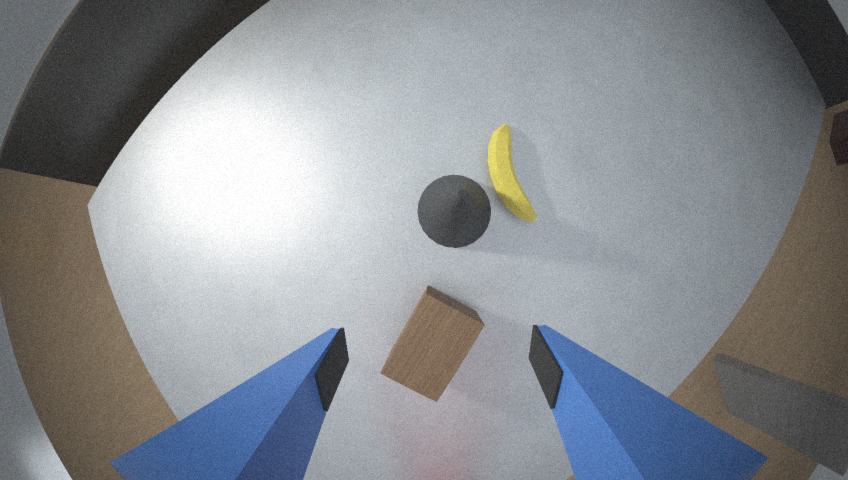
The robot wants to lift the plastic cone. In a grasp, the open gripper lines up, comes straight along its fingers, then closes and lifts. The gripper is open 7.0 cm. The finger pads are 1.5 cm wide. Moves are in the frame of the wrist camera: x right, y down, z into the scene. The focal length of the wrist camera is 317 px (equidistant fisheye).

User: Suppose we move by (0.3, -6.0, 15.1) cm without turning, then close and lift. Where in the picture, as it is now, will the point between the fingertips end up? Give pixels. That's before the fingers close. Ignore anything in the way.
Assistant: (434, 214)

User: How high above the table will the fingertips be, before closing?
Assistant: 7.1 cm

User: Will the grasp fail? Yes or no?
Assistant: Yes
